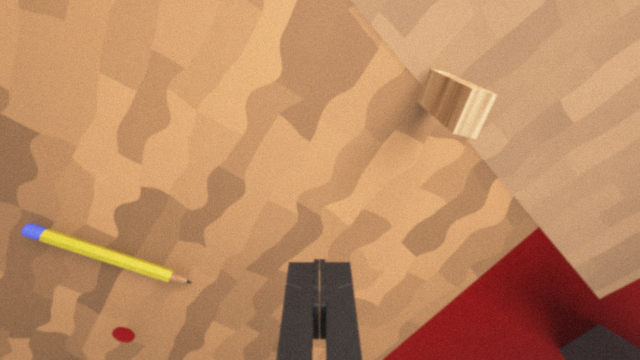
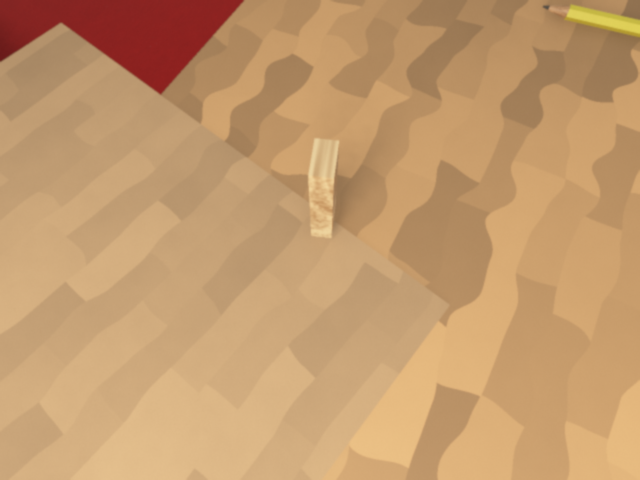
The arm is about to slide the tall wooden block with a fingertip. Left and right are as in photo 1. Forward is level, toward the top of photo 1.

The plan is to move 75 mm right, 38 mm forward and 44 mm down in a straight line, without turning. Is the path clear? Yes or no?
Yes
